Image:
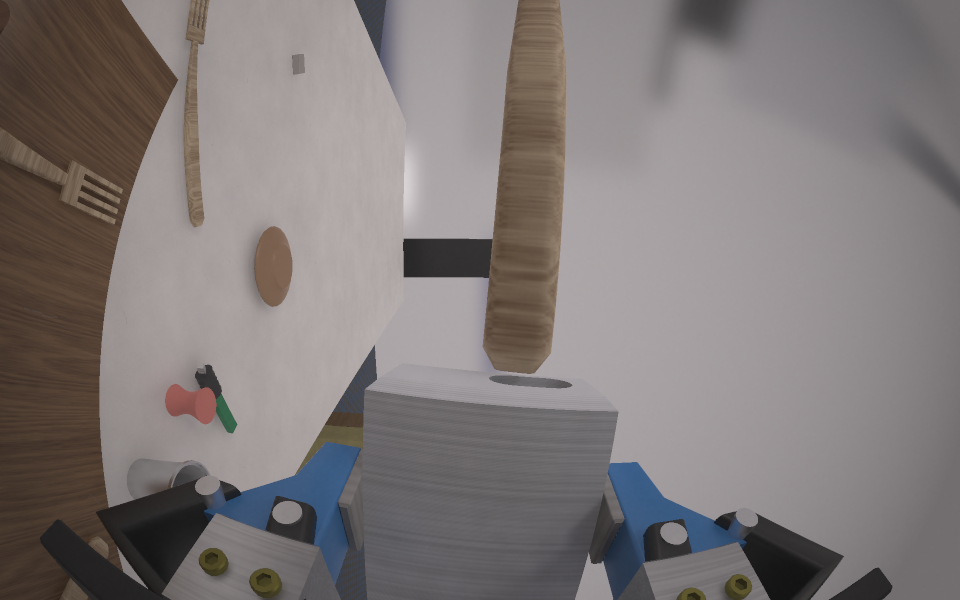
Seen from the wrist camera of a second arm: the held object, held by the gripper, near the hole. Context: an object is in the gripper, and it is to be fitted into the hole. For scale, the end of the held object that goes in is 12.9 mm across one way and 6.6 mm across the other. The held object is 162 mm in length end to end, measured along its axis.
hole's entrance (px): (530, 381)
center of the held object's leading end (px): (514, 370)
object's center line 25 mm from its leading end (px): (526, 237)
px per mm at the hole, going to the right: 5.4
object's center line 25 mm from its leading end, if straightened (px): (526, 238)
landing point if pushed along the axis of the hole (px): (513, 378)
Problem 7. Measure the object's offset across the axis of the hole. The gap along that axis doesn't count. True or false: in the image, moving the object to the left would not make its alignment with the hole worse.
False
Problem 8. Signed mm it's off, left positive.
3.3 mm
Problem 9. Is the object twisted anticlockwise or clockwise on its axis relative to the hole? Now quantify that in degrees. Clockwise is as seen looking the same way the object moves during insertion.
8° clockwise
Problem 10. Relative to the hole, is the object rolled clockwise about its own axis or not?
yes
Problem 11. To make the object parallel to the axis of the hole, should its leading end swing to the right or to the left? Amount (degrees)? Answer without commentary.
0°
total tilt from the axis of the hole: 1°
